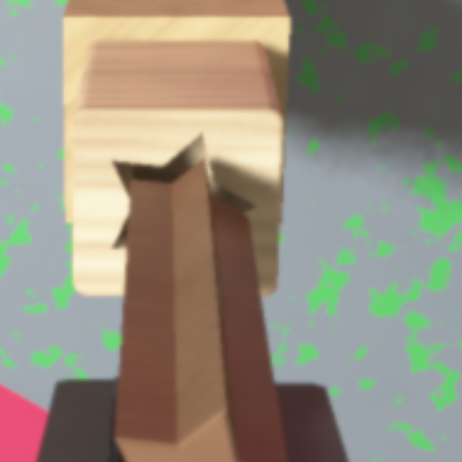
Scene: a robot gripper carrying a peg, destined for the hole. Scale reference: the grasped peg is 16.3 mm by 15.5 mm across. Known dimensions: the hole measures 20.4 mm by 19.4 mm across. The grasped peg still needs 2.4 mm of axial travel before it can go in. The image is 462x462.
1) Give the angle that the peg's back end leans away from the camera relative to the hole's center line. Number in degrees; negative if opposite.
0
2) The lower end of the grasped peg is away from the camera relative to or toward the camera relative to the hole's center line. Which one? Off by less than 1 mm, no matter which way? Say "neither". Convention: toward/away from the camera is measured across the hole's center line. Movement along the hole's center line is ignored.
neither
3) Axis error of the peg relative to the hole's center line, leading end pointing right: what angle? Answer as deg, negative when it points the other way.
0
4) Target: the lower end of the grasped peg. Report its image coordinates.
[183, 215]
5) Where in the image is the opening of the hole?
[176, 205]
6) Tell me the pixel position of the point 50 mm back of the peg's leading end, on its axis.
[189, 380]
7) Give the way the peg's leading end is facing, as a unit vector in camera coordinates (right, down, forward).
[0.08, -0.33, 0.94]
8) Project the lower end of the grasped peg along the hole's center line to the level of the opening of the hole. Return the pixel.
[182, 209]
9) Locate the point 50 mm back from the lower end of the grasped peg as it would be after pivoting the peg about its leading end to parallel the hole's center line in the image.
[188, 380]
